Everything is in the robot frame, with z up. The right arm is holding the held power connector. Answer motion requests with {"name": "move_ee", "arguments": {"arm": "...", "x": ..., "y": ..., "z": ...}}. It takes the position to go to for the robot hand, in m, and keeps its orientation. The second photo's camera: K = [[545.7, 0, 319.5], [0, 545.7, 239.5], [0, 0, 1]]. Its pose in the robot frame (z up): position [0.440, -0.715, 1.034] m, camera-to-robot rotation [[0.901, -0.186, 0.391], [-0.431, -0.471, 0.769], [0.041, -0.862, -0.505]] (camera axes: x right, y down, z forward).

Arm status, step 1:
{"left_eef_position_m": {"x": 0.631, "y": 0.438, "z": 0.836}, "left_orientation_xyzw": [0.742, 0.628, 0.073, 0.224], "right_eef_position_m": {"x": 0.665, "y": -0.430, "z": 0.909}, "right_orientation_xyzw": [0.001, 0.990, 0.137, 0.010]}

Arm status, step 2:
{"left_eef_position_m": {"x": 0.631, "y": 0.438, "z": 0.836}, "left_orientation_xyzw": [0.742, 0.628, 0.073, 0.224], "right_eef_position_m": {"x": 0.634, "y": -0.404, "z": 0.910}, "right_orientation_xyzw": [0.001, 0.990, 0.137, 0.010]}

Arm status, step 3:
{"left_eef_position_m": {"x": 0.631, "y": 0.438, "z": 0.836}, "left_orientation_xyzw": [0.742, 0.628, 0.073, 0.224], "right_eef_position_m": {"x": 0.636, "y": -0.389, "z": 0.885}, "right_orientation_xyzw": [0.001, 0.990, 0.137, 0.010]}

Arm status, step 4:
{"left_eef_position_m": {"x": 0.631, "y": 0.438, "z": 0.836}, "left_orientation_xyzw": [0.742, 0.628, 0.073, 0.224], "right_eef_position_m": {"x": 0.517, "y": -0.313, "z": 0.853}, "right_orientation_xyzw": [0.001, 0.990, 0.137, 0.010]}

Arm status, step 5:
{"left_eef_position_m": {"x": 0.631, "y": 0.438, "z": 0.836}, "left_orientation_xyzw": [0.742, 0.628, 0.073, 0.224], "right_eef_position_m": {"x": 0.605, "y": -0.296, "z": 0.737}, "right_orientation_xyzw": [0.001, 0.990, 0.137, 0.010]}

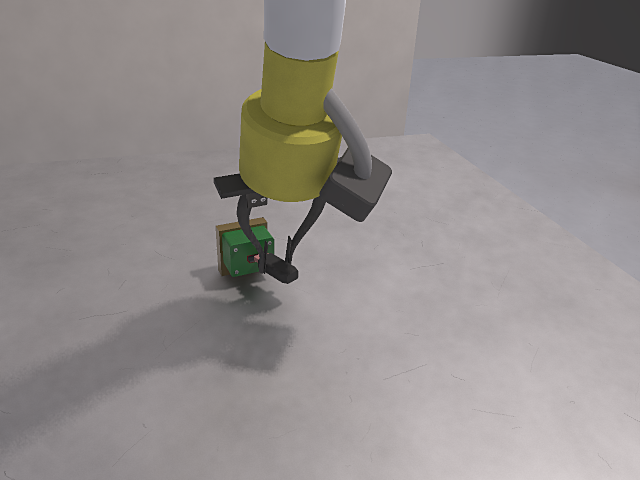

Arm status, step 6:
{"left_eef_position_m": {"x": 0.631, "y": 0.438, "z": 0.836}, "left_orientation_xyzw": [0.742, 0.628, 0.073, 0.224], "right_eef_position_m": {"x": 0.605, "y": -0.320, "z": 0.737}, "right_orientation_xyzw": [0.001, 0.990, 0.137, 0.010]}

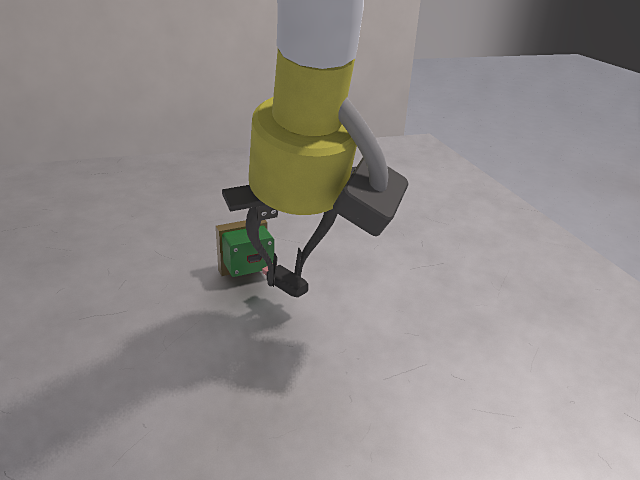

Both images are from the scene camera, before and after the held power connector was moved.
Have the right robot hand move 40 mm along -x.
{"name": "move_ee", "arguments": {"arm": "right", "x": 0.565, "y": -0.320, "z": 0.737}}
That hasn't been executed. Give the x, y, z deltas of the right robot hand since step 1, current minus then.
{"x": -0.060, "y": 0.110, "z": -0.172}
